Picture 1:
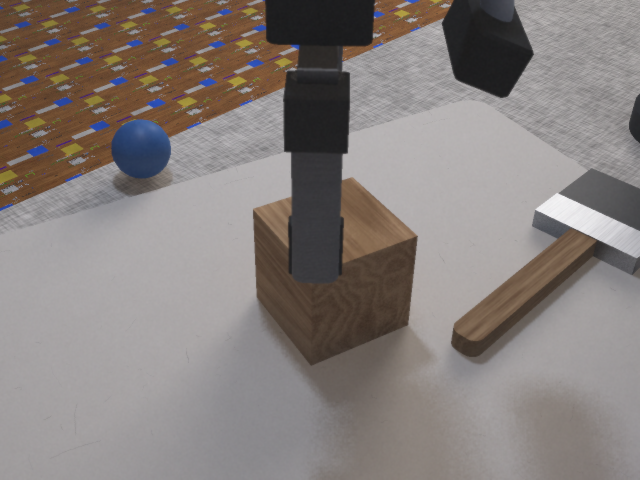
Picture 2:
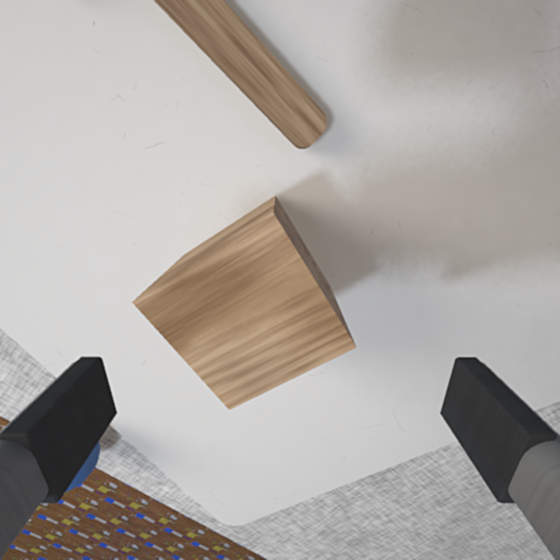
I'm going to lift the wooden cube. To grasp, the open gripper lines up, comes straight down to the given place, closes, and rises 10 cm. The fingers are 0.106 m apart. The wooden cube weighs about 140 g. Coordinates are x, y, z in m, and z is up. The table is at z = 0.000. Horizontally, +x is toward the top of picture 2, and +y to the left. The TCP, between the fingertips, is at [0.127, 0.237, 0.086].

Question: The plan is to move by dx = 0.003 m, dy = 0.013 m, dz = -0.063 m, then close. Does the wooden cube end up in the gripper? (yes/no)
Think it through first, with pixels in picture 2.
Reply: Open fingertips: [151, 293] and [355, 294]
Their height above the table: 0.023 m
Way in: clear.
The fingers overlap it by 0.039 m from their tips.
Width at the pads: 0.082 m
Once gripped, the pads press on it about 10° from head-on.
Weight: about 140 g
Center of mass: [254, 292], 0.006 m horizontally from the middle of where it's gripped
The pads can hold that.
Answer: yes

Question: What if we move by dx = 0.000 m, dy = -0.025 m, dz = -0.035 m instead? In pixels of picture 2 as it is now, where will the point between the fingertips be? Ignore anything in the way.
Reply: [336, 328]

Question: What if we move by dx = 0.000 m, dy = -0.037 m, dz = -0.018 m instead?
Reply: [377, 351]

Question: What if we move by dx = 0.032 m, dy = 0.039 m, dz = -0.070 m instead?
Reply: [201, 235]
